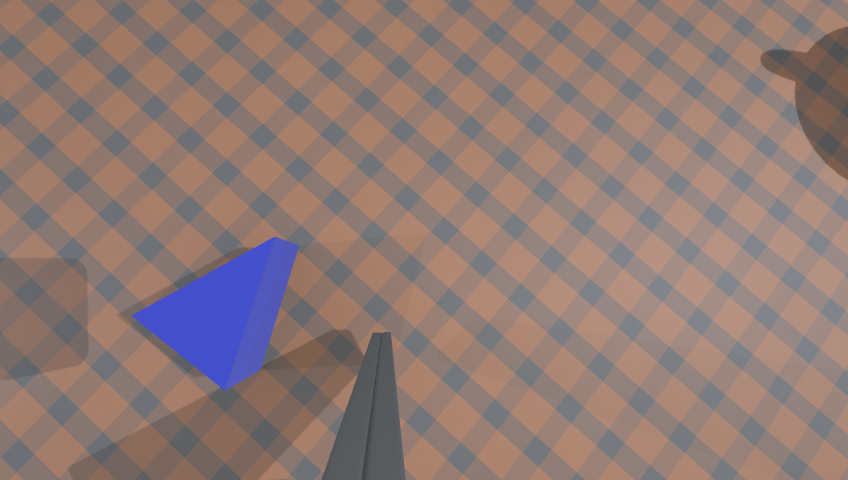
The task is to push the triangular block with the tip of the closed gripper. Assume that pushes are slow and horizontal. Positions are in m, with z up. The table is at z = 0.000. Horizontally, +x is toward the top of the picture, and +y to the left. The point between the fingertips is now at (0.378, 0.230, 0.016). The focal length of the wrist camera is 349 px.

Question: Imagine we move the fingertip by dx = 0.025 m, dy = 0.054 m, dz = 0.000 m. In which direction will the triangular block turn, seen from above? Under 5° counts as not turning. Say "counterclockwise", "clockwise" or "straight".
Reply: counterclockwise
